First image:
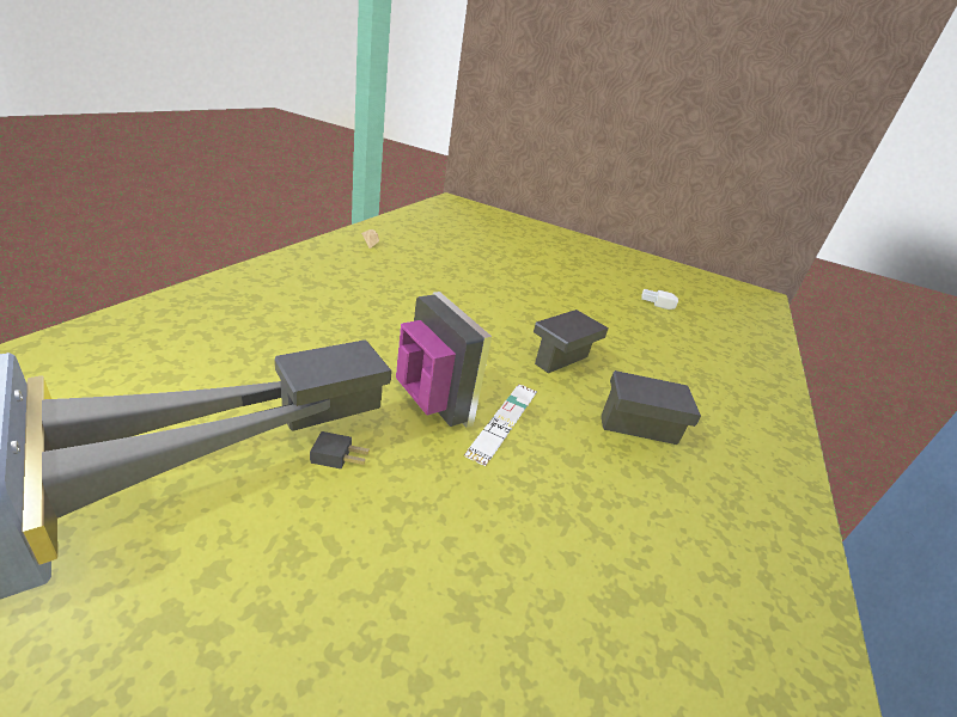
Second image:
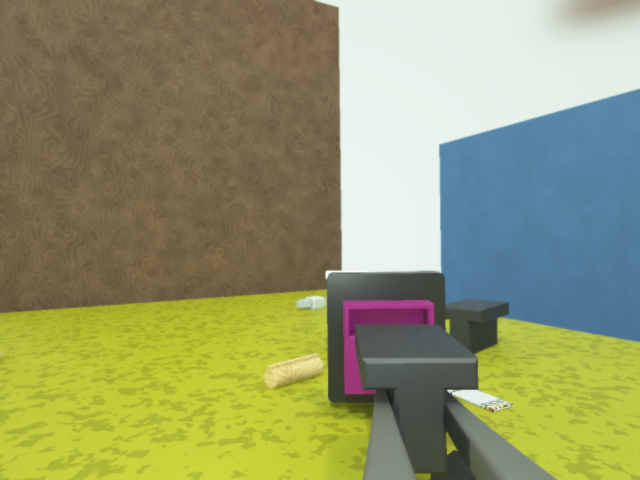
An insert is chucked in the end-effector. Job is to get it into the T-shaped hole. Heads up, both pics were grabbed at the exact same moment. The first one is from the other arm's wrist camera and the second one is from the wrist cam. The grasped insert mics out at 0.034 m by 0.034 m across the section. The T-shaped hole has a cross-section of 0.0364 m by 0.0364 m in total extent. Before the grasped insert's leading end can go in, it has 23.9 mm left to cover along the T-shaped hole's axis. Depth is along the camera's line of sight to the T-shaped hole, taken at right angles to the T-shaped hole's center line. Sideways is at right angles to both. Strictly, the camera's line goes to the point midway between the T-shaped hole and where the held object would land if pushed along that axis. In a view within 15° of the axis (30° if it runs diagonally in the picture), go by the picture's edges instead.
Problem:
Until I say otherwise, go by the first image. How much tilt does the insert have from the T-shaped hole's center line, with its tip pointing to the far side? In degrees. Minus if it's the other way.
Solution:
0
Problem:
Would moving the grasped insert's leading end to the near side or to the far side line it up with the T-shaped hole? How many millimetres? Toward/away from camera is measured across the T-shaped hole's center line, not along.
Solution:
0 mm
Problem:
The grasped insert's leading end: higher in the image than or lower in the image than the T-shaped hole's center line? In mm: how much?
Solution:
0 mm
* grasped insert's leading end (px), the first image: [377, 377]
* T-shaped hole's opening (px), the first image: [413, 369]
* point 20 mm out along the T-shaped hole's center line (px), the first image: [383, 375]
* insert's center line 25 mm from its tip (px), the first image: [337, 387]
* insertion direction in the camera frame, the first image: [0.81, -0.19, 0.55]
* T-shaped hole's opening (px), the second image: [389, 349]
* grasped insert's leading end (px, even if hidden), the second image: [396, 365]
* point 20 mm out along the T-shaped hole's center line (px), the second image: [395, 361]
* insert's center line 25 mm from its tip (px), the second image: [405, 384]
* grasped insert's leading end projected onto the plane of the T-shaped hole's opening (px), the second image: [389, 350]
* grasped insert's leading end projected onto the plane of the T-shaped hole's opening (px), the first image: [413, 369]
